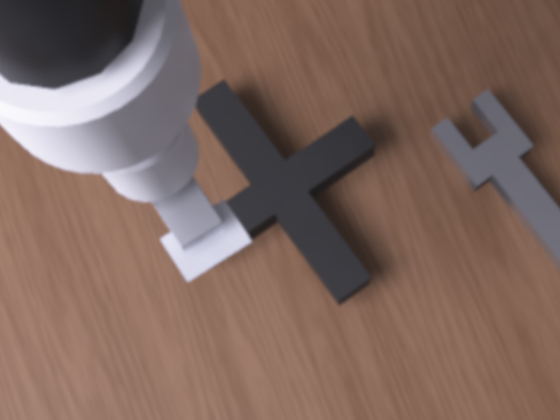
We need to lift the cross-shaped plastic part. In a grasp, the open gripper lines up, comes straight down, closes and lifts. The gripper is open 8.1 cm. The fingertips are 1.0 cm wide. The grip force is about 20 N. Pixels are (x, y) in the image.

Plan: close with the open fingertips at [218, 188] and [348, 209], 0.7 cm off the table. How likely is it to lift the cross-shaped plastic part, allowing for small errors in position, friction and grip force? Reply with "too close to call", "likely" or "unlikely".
likely
